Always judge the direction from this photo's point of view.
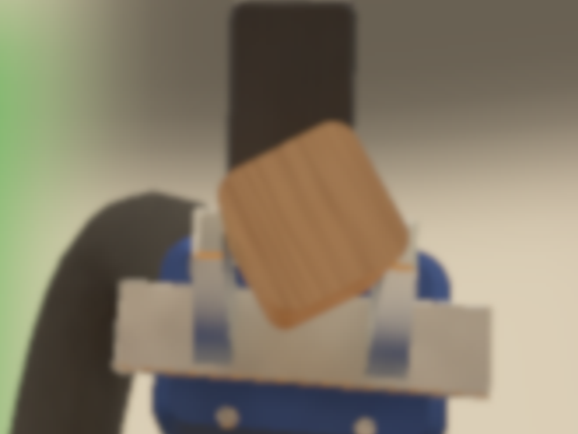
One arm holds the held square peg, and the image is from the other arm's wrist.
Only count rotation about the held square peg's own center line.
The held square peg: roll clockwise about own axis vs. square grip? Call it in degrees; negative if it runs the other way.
-31

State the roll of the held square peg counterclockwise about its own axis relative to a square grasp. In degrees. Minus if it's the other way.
+31
